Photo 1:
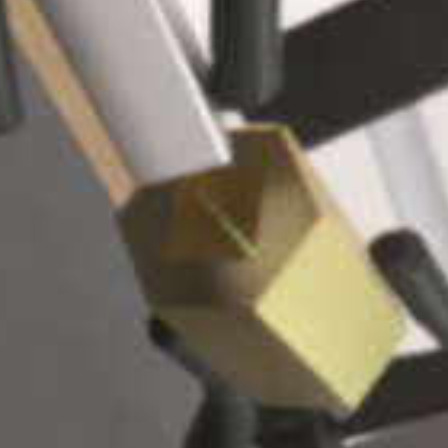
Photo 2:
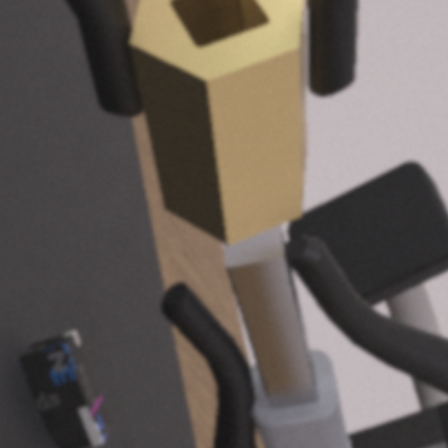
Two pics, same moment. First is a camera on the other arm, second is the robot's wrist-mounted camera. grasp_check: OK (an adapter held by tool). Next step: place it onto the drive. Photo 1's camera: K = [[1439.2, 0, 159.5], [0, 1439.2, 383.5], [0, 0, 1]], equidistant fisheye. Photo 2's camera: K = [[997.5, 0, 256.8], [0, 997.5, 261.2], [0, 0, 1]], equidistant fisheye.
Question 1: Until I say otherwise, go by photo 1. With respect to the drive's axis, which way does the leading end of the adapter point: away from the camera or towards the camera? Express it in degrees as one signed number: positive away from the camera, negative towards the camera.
-7.5
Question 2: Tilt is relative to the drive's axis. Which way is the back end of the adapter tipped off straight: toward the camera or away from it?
The back end is tipped away from the camera.
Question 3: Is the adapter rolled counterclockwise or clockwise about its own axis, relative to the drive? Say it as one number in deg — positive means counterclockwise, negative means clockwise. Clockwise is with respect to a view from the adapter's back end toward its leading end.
+19.2
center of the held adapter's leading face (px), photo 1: [215, 214]
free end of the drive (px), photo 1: [177, 135]
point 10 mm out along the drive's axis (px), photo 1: [207, 196]
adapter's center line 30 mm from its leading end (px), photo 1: [305, 313]
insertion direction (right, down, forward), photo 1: [-0.30, -0.47, -0.83]
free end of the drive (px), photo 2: [252, 240]
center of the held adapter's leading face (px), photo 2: [236, 181]
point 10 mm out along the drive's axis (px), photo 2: [240, 197]
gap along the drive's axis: 1.32 cm
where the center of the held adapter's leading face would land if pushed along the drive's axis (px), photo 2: [252, 239]
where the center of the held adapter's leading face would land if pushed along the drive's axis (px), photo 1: [177, 137]
